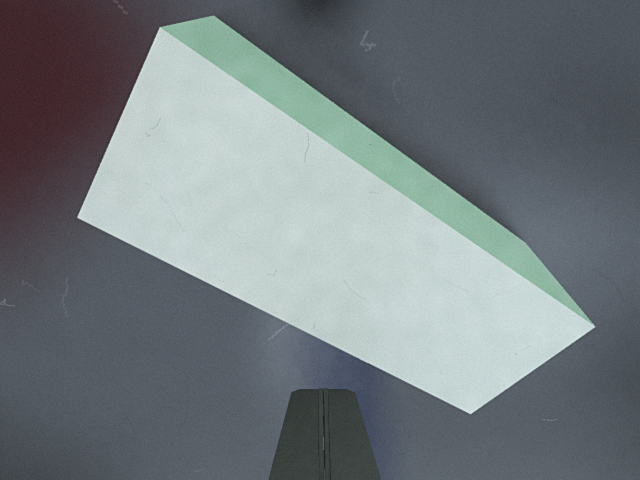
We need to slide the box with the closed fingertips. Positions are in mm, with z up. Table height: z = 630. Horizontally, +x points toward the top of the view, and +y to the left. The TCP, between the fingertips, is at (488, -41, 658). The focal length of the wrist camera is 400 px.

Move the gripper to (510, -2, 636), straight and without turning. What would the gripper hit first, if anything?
Nothing

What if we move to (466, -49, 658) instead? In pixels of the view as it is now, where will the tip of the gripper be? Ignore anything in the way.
(349, 445)
